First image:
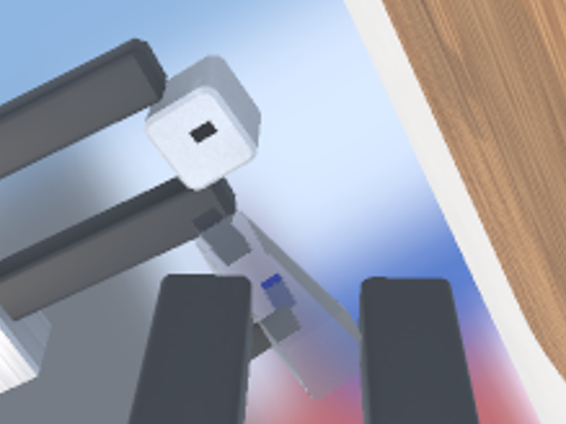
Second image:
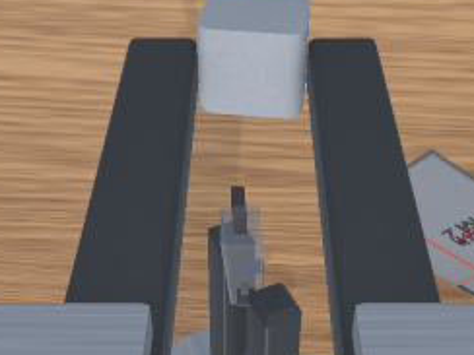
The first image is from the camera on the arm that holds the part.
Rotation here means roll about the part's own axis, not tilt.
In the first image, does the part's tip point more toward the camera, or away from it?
away
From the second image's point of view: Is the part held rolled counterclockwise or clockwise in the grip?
clockwise
